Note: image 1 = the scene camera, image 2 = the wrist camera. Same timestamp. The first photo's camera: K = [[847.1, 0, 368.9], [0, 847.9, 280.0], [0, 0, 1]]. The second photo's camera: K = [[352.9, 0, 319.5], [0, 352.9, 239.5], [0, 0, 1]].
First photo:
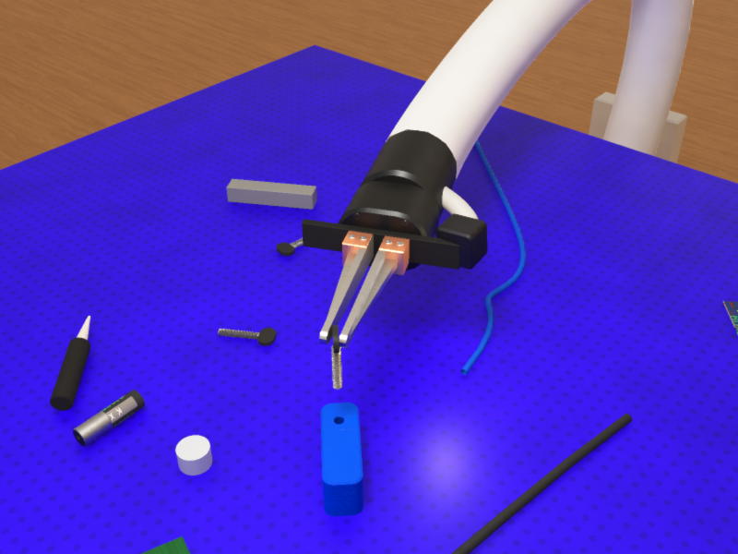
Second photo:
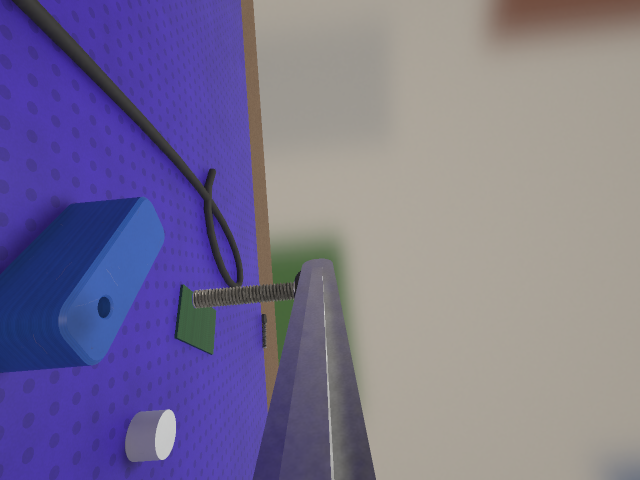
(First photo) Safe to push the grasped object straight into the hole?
Yes. It's lined up and straight, so guide it straight in.
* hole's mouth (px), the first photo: [338, 419]
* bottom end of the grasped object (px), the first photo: [337, 386]
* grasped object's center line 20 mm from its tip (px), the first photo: [336, 362]
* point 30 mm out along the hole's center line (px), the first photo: [337, 385]
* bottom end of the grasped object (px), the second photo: [195, 299]
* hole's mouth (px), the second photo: [105, 307]
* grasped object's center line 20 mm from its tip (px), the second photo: [257, 293]
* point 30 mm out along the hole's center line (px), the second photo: [197, 299]
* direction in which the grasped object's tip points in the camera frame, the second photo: [-1.00, 0.09, 0.03]
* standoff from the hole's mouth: 29.3 mm
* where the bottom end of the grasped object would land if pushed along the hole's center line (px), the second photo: [105, 307]
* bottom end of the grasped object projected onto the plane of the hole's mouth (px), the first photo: [338, 419]
